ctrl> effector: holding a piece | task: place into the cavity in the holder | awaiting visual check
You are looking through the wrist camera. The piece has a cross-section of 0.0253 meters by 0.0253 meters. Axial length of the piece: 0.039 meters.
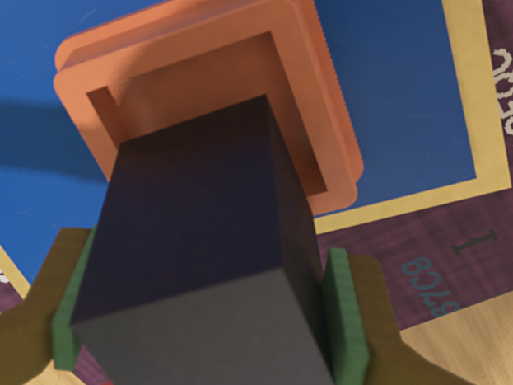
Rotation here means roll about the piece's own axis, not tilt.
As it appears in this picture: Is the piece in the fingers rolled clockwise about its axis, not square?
No
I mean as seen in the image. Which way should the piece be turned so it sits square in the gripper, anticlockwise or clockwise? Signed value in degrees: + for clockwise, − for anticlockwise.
26
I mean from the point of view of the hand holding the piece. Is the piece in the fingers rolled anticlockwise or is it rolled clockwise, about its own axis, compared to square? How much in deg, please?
Anticlockwise, 26°
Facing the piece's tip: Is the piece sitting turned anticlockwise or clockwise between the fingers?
Clockwise
